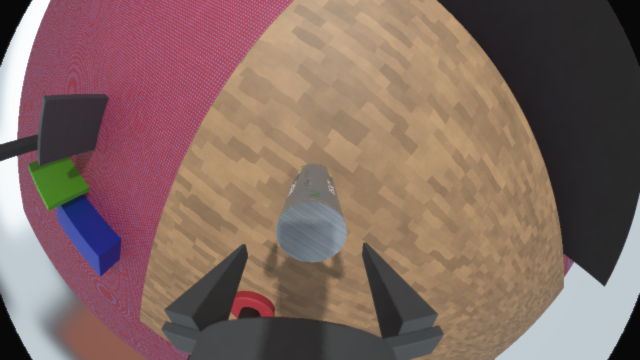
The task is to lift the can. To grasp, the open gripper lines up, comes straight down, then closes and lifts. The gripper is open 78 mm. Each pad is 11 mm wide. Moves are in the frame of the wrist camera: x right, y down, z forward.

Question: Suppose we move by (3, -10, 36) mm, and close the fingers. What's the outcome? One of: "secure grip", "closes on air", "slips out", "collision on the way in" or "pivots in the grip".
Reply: secure grip

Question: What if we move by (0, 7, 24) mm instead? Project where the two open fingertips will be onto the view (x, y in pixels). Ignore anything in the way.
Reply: (257, 249) and (356, 247)

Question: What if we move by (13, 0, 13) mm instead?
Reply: (269, 245) and (375, 242)
